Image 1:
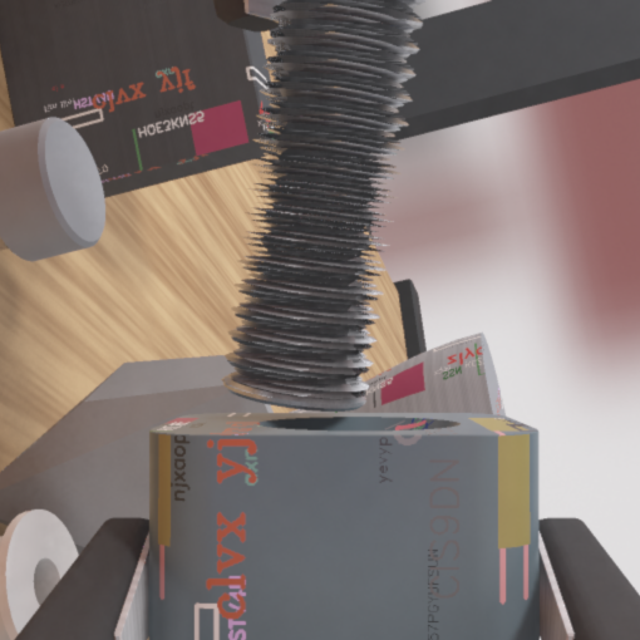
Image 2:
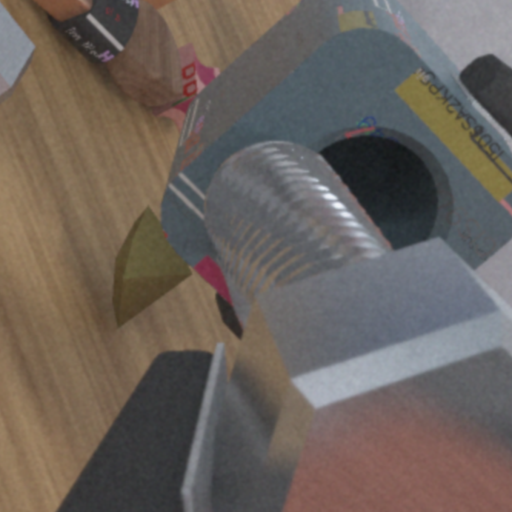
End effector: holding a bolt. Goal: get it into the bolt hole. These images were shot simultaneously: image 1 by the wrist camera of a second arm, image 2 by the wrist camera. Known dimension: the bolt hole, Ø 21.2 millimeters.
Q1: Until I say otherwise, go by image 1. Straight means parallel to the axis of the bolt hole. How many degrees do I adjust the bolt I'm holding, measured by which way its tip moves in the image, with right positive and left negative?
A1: 8°
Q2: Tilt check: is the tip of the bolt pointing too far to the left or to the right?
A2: left
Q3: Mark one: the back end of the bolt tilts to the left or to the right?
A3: right
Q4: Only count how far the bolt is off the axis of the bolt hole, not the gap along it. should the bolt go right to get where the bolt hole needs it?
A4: yes
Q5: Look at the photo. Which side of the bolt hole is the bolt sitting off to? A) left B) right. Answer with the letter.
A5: A
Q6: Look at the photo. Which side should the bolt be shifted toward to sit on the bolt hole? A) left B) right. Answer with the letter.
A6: B
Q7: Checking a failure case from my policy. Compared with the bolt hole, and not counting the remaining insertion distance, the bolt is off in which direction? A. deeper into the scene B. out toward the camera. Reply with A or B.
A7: A
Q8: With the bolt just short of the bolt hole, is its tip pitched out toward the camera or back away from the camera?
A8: Back away from the camera
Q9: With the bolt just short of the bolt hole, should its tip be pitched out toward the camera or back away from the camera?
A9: Out toward the camera
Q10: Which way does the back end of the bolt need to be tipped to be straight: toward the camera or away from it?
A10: The back end needs to be tipped away from the camera.
